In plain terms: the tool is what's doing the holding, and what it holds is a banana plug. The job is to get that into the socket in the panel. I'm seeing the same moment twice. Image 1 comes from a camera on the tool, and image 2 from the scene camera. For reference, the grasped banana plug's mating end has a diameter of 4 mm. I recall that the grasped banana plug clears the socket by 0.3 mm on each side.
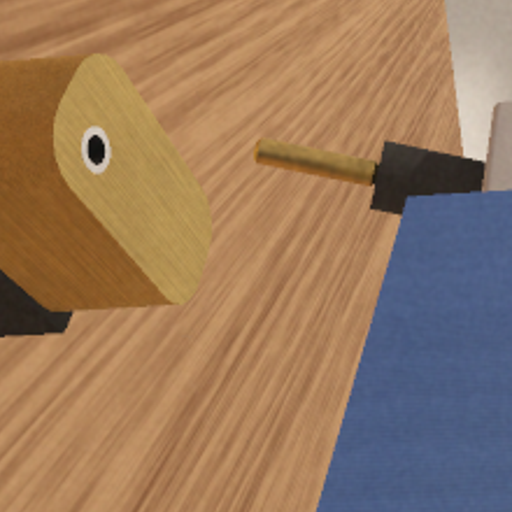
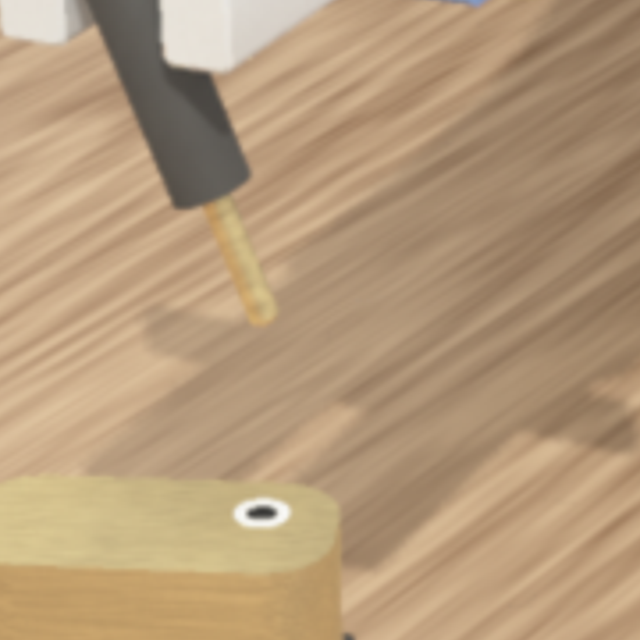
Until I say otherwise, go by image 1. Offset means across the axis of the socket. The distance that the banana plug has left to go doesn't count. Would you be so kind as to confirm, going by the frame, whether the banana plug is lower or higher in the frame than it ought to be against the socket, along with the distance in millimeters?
Lower, 2 mm

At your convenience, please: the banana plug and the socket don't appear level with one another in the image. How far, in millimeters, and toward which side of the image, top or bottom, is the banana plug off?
Toward the bottom, 2 mm

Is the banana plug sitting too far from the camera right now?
No

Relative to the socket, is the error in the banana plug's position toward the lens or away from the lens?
Toward the lens

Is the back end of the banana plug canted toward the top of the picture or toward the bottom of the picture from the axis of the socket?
Down

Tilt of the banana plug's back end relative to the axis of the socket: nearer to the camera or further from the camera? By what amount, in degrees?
13° further

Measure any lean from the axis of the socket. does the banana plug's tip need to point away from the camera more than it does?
yes
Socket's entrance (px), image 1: (96, 149)
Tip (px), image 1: (255, 149)
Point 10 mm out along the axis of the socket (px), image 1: (159, 145)
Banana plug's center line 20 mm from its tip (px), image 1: (390, 177)
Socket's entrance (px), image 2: (261, 513)
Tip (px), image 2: (266, 320)
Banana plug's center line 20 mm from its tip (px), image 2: (206, 175)
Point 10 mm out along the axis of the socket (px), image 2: (259, 445)
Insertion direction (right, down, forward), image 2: [0.05, 0.79, 0.61]
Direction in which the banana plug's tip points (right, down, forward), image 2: [0.39, 0.80, 0.47]
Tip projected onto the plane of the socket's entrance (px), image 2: (272, 502)
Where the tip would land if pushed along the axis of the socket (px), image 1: (85, 161)
